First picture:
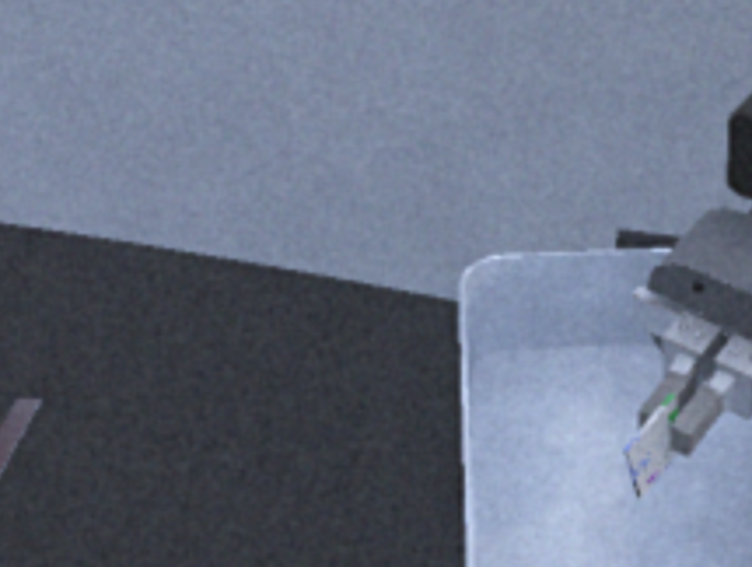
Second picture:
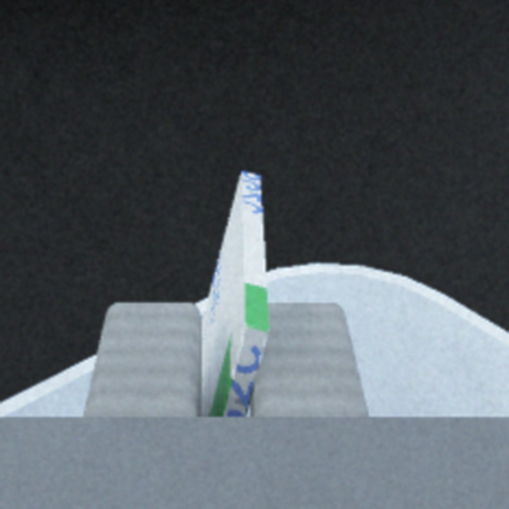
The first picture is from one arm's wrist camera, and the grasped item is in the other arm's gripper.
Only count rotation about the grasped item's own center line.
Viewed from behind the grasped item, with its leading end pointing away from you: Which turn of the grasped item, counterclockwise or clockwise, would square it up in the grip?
counterclockwise

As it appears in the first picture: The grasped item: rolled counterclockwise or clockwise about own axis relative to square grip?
counterclockwise

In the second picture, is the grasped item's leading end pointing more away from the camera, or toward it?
away
